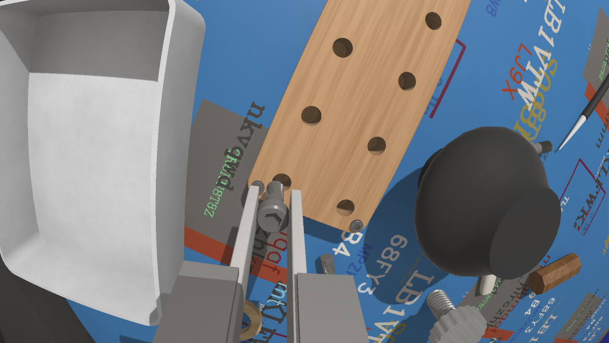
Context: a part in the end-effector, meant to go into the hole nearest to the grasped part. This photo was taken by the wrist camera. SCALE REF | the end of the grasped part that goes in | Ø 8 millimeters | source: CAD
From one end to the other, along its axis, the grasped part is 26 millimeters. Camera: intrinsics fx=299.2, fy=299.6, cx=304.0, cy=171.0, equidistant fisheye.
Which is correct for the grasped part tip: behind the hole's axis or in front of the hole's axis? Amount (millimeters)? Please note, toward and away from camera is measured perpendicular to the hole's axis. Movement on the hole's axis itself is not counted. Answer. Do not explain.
0 mm

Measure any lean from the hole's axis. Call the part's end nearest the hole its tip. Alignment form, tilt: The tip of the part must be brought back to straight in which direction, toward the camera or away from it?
The tip must be brought back 7° away from the camera.
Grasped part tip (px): (275, 188)
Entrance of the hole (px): (281, 182)
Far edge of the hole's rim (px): (281, 191)
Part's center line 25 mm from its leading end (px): (272, 218)
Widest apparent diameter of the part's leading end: 17 px
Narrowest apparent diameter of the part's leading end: 15 px
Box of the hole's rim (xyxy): [271, 173, 291, 191]
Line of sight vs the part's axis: 27°
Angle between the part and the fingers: 0°
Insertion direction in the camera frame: [-0.06, -0.29, 0.96]
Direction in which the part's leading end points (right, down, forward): [-0.04, -0.41, 0.91]
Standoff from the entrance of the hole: 9 mm
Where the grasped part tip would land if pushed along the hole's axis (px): (275, 181)
